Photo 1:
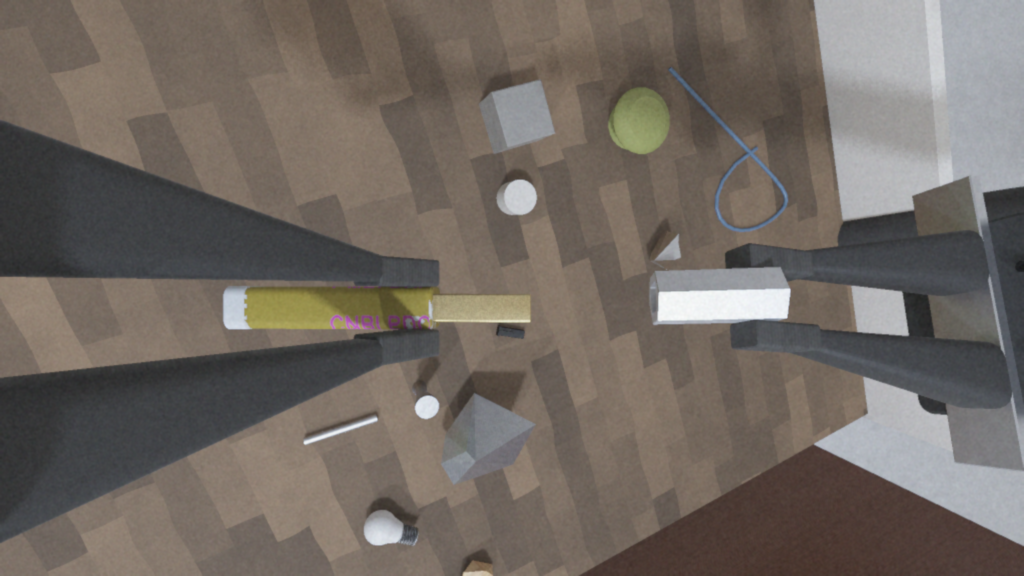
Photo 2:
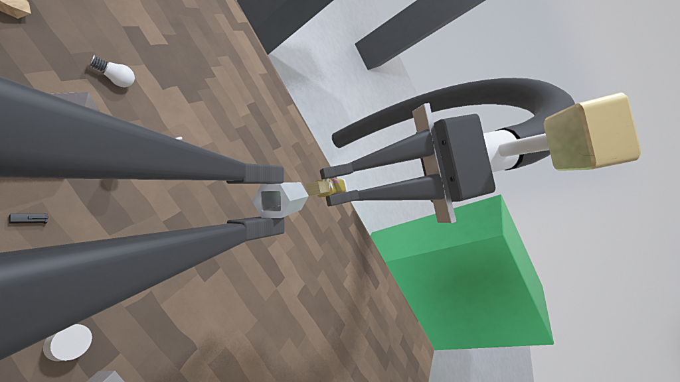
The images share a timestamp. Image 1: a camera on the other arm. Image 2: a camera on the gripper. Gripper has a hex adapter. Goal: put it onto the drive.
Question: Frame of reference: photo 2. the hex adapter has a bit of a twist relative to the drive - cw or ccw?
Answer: cw

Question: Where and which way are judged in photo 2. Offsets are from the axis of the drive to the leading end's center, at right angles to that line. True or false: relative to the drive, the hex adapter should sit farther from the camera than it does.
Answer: False

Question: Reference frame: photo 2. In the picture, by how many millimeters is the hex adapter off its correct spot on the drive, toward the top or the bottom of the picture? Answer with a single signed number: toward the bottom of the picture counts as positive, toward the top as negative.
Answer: +3.5 mm

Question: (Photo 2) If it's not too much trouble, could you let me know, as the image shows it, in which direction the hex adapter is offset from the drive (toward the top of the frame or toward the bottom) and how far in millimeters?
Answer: Toward the bottom of the frame, 3.5 mm

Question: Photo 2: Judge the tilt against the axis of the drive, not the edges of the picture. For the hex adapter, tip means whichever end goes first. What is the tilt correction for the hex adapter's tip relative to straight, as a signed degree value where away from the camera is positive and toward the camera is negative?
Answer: -3°
